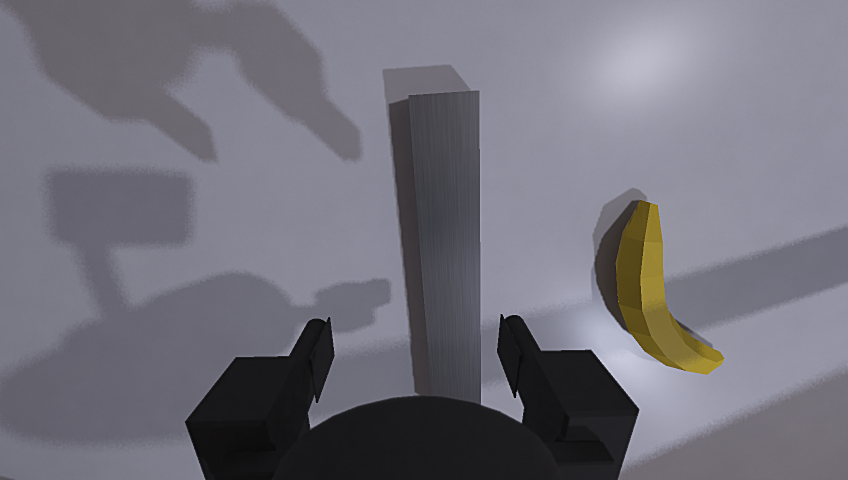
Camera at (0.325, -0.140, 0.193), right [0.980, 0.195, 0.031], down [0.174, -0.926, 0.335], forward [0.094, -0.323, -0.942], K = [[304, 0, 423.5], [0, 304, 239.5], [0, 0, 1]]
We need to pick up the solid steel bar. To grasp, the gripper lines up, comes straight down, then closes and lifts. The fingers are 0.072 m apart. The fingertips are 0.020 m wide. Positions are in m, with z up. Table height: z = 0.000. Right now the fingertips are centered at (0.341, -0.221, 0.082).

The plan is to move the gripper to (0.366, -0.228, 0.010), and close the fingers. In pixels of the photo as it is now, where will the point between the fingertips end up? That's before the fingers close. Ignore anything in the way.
(449, 281)

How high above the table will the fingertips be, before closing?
0.010 m

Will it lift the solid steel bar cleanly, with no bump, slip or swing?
Yes.

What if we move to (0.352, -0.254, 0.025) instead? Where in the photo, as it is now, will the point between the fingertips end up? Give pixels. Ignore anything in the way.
(422, 324)

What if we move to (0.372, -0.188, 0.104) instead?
(522, 308)

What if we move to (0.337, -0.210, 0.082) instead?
(411, 311)
